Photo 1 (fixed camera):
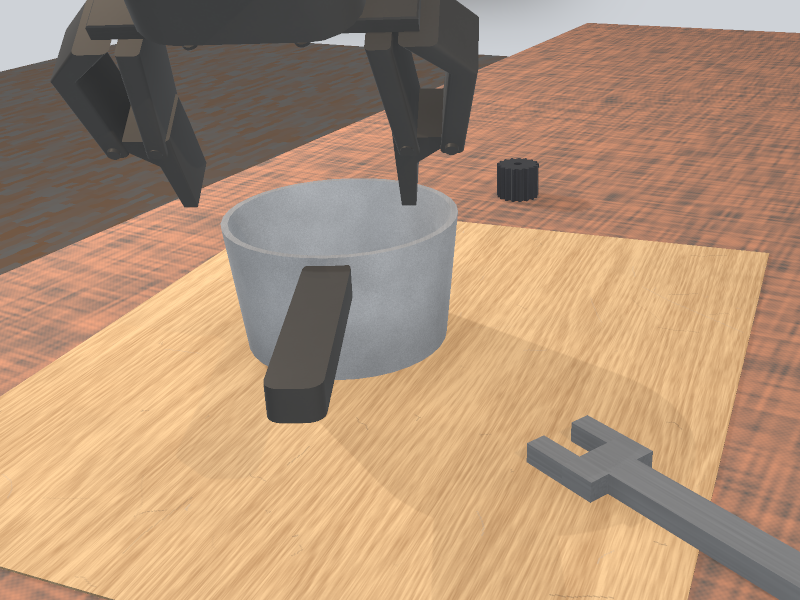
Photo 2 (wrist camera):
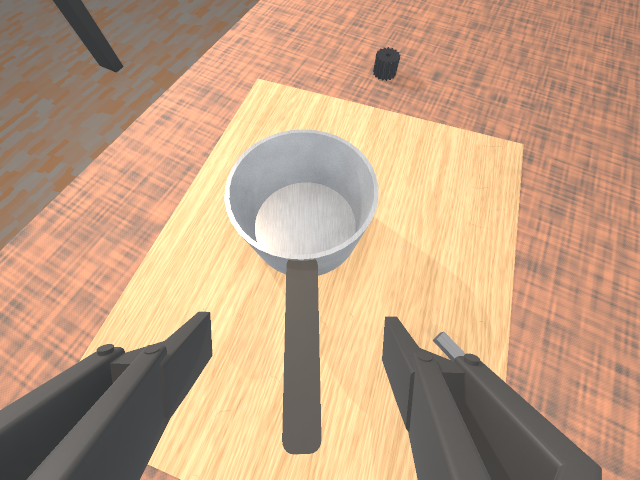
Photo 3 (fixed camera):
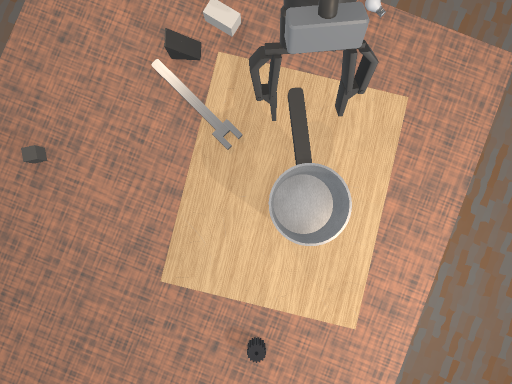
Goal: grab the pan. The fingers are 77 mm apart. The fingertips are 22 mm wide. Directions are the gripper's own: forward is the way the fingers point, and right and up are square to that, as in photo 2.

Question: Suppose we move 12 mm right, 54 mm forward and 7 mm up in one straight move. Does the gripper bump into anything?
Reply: No

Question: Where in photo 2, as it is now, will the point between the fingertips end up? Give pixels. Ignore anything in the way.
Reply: (324, 281)

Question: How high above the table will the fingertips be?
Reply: 80 mm
